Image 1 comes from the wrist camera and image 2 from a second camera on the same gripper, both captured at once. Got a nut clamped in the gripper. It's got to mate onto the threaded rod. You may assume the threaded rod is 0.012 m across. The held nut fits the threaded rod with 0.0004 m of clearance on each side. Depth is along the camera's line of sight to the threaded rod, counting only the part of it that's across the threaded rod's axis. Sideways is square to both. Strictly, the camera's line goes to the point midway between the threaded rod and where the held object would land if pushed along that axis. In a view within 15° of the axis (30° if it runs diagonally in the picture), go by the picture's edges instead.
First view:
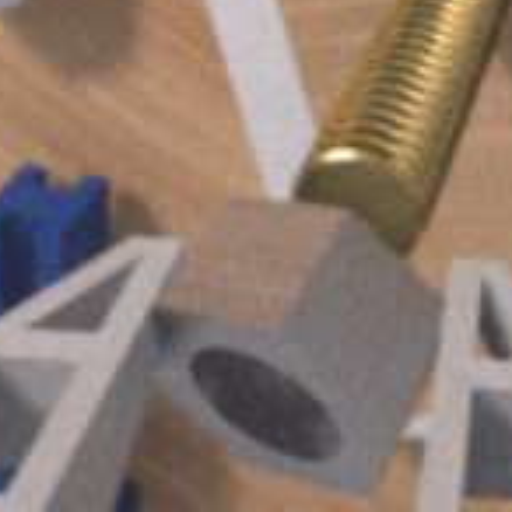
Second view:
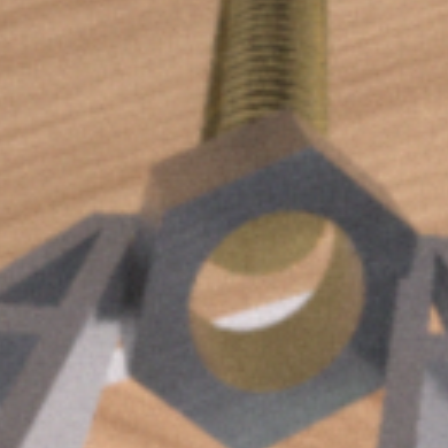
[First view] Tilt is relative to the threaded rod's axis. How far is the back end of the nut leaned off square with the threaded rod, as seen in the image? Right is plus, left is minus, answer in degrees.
-5°

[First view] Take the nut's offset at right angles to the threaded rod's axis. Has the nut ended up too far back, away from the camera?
Yes

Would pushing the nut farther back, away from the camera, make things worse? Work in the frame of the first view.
Yes

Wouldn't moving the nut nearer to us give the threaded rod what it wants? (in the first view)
Yes

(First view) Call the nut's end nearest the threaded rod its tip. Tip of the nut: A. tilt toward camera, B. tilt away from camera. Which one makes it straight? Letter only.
B

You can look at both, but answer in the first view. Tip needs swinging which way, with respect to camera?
Away from the camera.

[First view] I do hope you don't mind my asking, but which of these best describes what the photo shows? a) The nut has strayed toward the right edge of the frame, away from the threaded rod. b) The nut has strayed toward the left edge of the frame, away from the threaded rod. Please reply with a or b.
a

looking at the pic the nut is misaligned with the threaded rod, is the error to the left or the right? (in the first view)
to the right
